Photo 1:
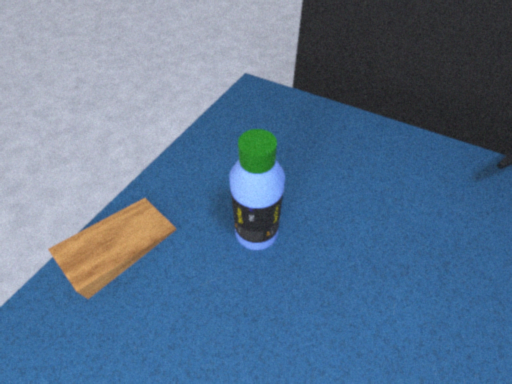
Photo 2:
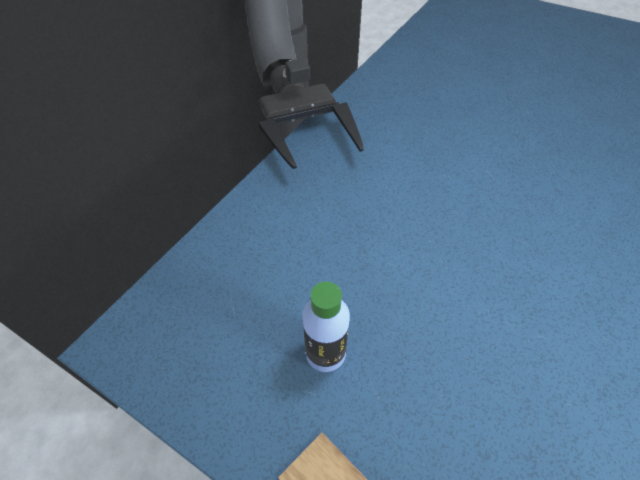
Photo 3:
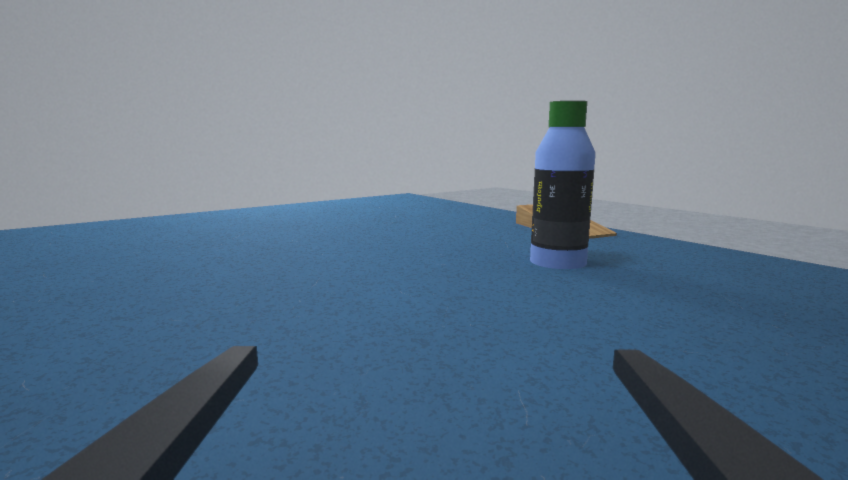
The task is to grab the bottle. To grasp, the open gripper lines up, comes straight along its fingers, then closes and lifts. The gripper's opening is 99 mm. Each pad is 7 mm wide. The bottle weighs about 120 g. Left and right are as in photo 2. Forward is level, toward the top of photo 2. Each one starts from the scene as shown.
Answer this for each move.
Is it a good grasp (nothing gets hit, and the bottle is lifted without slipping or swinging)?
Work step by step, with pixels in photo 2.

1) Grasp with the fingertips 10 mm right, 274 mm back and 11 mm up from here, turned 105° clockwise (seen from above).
Open fingertips: (336, 287) and (349, 375)
Their height above the table: 54 mm
Way in: clear.
The fingers overlap it by 5 mm from their tips.
They meet a corner or a slope.
That's too steep for friction to hold.
Answer: No

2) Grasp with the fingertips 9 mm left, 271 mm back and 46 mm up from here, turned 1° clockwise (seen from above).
Open fingertips: (275, 324) and (370, 294)
Their height above the table: 89 mm
Way in: clear.
The fingers overlap it by 16 mm from their tips.
Width at the pads: 42 mm
Once gripped, the pads press on it about 20° from head-on.
Weight: about 120 g
Center of mass: (325, 330)
The pads can hold that.
Answer: Yes
